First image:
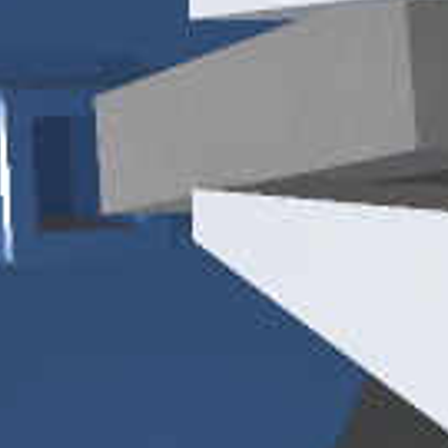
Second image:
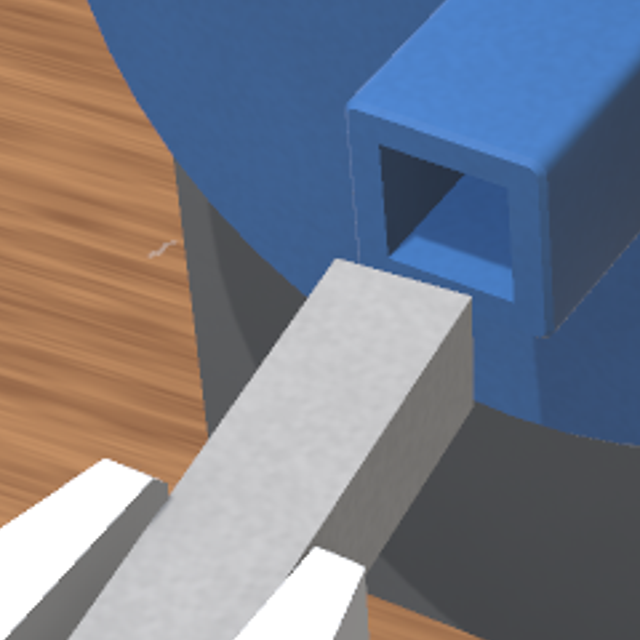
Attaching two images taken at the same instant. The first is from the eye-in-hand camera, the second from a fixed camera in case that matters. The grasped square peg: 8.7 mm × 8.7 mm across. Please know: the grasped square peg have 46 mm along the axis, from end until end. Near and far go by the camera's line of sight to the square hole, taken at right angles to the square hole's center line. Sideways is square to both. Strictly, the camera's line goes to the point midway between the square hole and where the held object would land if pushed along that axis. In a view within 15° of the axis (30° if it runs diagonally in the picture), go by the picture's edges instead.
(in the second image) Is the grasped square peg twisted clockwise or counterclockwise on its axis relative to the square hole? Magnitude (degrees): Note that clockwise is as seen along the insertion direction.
2.2° clockwise
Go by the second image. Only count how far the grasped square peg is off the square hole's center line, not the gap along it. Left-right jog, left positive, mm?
2.5 mm
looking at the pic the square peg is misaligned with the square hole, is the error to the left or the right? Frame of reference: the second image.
to the right
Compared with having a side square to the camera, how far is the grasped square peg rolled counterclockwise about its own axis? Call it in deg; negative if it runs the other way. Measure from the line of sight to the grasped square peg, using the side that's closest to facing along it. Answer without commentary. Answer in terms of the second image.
25.6
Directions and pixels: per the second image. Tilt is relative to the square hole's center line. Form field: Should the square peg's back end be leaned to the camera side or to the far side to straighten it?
The back end should be leaned 3.9° to the far side.
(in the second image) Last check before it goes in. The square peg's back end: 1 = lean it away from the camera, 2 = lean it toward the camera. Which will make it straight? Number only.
1
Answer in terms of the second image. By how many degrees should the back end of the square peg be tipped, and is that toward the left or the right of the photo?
5.8°, toward the left.
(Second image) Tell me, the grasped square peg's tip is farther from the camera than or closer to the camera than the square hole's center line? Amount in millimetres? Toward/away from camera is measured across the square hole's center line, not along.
1.3 mm farther
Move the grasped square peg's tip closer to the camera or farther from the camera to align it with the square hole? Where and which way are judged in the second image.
closer
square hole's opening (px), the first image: (89, 172)
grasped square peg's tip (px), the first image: (154, 154)
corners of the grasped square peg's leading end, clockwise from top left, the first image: (94, 96), (205, 95), (213, 211), (101, 214)
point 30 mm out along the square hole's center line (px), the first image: (259, 185)
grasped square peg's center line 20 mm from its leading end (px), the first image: (271, 122)
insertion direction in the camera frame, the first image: [-0.19, 0.01, 0.98]
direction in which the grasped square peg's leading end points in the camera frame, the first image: [-0.18, 0.13, 0.97]
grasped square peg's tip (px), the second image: (405, 332)
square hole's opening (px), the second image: (446, 223)
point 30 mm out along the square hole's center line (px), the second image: (168, 531)
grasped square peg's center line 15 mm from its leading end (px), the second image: (296, 495)
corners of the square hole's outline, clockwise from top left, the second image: (378, 144), (507, 188), (513, 302), (388, 258)
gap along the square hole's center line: 7.3 mm
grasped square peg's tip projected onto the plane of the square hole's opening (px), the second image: (468, 261)
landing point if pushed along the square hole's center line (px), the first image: (117, 152)
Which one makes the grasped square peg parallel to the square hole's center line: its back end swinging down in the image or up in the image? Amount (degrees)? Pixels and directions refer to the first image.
7.0° down
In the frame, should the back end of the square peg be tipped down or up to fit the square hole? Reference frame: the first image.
down
